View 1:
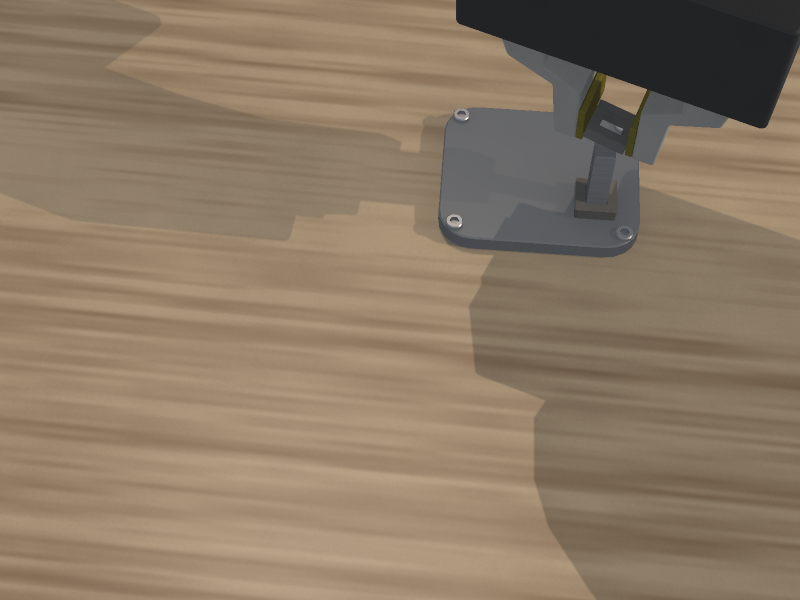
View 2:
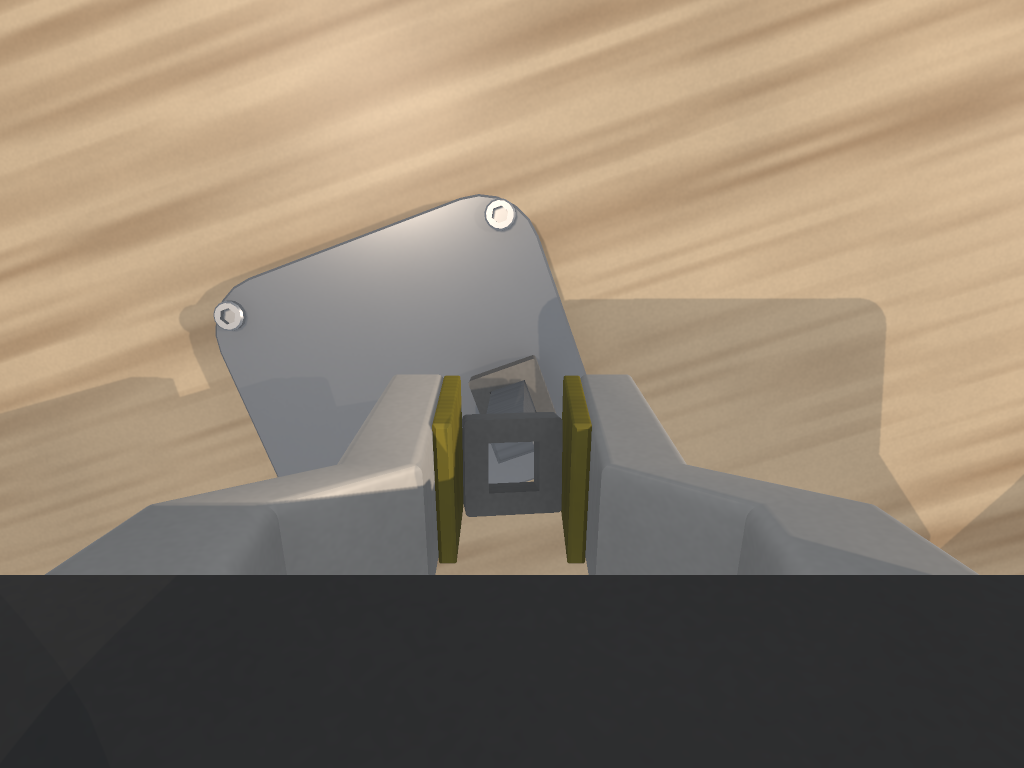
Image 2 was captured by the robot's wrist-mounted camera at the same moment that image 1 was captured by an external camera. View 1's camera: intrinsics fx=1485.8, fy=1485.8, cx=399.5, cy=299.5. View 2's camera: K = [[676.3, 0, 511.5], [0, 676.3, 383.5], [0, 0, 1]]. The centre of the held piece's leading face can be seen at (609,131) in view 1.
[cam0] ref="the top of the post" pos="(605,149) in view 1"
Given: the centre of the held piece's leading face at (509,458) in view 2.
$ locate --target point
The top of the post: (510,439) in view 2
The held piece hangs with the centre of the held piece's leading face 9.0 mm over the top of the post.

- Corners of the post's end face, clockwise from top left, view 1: (597,142), (614,143), (614,156), (597,155)
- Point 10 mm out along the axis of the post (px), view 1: (609,129)
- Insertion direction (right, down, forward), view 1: [-0.01, 0.56, 0.83]
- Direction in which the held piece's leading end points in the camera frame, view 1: [-0.19, 0.54, 0.82]
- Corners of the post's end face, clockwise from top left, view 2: (488,429), (521,418), (532,449), (500,460)
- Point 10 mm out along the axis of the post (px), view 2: (509,460)
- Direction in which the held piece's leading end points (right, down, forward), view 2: [-0.14, -0.15, 0.98]
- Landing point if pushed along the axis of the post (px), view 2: (511,440)
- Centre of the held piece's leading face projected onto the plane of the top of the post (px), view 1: (605,150)

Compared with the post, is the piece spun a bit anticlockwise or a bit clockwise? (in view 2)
clockwise

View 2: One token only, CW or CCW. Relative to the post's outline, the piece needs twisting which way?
CCW

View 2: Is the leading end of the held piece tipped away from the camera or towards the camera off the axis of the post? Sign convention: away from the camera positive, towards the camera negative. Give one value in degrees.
4

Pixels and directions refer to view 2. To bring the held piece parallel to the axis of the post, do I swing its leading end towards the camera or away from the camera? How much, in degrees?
Towards, 4°

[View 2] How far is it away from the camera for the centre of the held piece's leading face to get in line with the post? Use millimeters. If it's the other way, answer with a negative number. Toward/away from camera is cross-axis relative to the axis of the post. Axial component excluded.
0

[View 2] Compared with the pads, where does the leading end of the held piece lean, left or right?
Left
